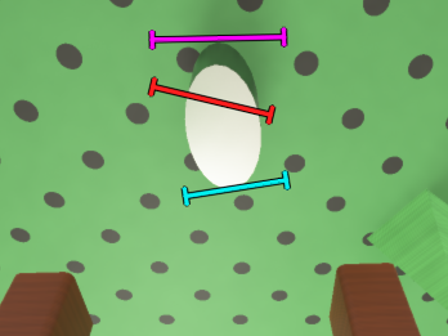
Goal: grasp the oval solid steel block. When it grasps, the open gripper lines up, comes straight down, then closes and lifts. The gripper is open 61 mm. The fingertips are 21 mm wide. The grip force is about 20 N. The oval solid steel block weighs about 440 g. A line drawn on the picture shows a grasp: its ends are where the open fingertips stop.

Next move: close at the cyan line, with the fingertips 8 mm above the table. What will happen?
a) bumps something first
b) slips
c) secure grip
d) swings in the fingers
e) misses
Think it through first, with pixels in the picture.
Open fingertips: [185, 196] and [286, 180]
Way in: clear.
Between the pads: nothing. They close 5 mm to the side of it.
Answer: e
